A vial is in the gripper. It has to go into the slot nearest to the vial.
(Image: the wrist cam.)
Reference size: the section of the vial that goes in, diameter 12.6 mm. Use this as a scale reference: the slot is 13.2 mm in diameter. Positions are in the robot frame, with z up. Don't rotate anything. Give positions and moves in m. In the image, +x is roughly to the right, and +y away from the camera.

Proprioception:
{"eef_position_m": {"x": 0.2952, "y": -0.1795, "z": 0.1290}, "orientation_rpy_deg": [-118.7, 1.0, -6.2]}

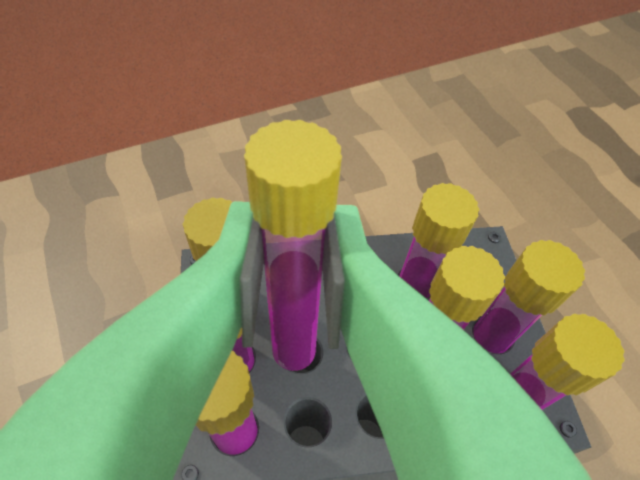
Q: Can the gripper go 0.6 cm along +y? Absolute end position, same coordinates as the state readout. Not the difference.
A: {"x": 0.2952, "y": -0.1735, "z": 0.1290}

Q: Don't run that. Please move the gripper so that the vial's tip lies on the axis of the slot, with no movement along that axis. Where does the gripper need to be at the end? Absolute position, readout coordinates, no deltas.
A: {"x": 0.2978, "y": -0.1761, "z": 0.1290}
